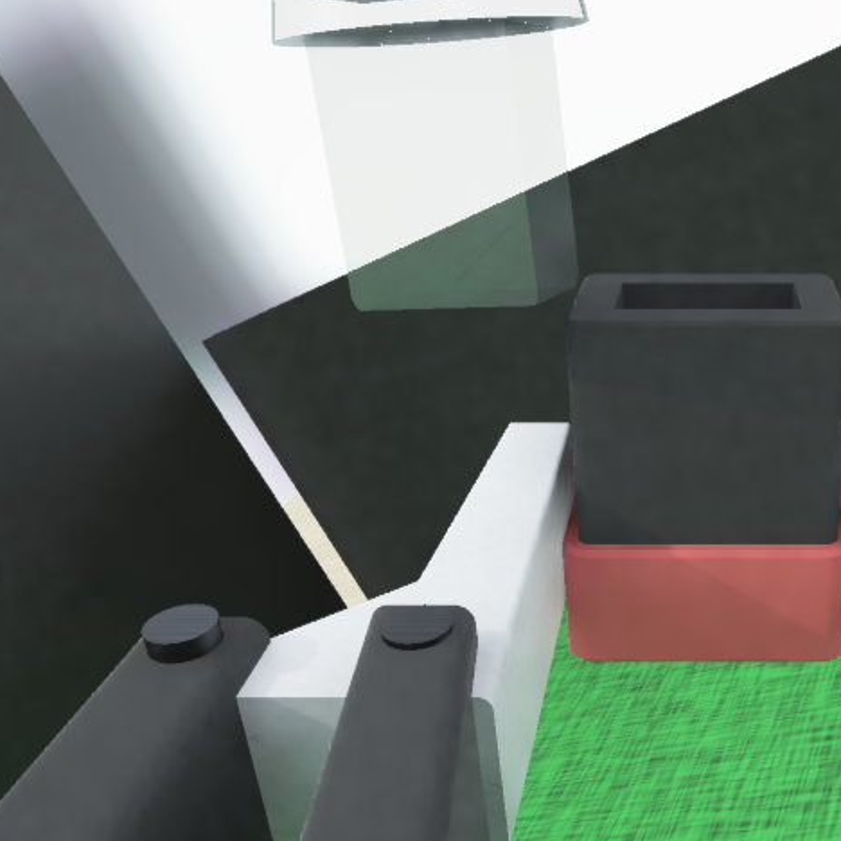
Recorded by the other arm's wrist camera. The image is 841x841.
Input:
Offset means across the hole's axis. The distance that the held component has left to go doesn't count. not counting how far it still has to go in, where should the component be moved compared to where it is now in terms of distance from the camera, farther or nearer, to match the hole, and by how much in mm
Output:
farther, 7.1 mm

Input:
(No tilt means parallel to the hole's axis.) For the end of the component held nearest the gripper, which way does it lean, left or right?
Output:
left

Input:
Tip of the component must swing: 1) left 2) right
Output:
1

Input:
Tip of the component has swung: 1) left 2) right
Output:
2

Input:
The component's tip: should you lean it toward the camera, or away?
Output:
away

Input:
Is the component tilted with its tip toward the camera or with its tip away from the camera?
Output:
It's tilted 5.7° with its tip toward the camera.

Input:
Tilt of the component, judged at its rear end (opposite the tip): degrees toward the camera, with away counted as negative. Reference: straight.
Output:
-5.7°

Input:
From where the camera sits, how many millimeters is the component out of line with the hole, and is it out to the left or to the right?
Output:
20.3 mm, to the left

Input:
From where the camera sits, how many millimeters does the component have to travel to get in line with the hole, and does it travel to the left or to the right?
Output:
20.3 mm, to the right
